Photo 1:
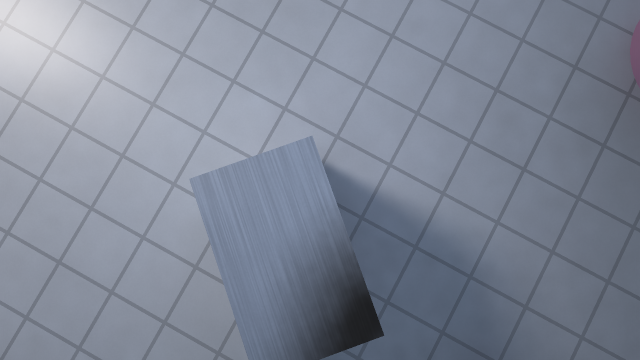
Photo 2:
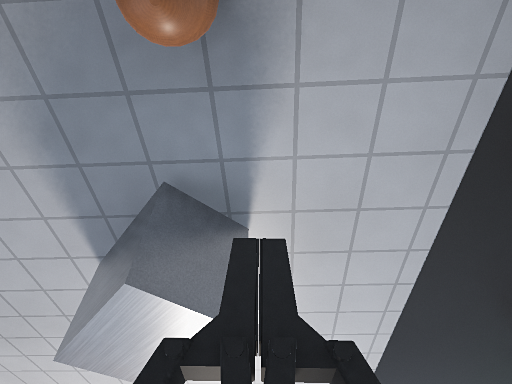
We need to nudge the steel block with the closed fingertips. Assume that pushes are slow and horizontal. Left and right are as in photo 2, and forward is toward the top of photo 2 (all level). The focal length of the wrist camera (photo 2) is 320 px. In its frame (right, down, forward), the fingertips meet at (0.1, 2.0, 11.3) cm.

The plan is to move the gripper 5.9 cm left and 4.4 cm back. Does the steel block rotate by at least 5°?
Yes.

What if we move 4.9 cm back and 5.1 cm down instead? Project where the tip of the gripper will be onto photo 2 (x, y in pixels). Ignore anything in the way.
(259, 234)

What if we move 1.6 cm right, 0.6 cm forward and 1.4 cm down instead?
(302, 207)

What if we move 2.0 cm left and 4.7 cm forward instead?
(184, 126)

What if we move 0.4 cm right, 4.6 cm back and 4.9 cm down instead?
(266, 233)

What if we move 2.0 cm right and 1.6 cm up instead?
(321, 286)

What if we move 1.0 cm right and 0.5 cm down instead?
(285, 237)

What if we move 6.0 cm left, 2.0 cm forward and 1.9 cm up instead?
(38, 249)

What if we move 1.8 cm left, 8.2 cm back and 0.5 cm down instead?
(224, 340)
